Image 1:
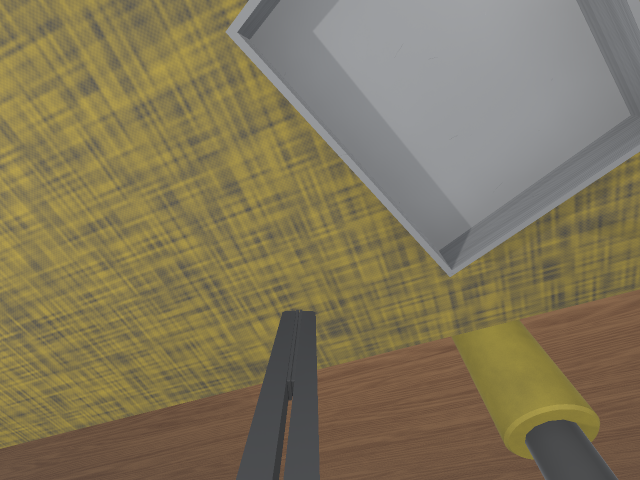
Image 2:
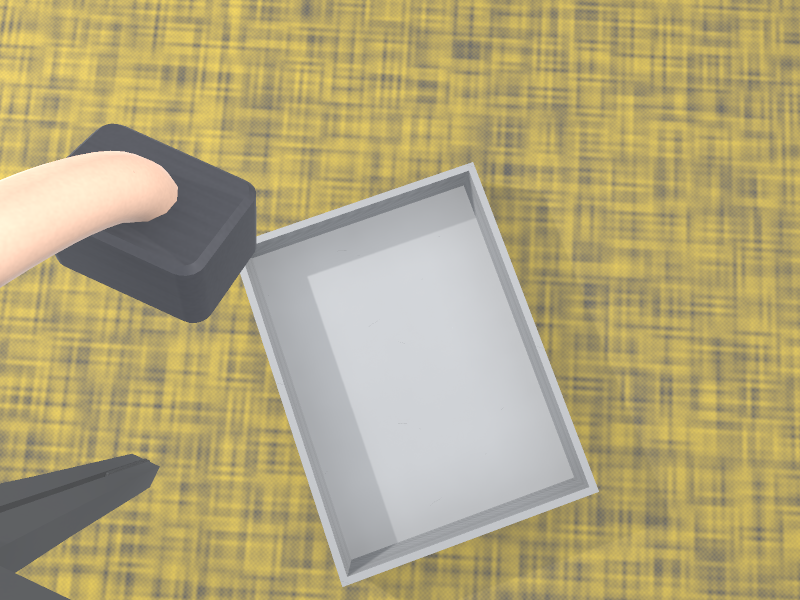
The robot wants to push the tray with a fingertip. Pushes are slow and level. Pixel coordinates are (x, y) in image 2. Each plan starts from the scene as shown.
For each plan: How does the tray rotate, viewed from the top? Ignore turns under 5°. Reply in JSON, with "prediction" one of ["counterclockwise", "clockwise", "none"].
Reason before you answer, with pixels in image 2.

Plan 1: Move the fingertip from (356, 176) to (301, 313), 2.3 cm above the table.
Center of mass: (409, 365)
Looking along the push, its line passes 6.8 cm right of the center of mass.
Pushing on the right turns it counterclockwise.
Answer: {"prediction": "counterclockwise"}

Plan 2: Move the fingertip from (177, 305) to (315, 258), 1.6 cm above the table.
Center of mass: (409, 365)
Looking along the push, its line passes 7.7 cm left of the center of mass.
Pushing on the left turns it clockwise.
Answer: {"prediction": "clockwise"}

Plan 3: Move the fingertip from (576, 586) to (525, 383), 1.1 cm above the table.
Center of mass: (409, 365)
Looking along the push, its line passes 6.3 cm right of the center of mass.
Pushing on the right turns it counterclockwise.
Answer: {"prediction": "counterclockwise"}
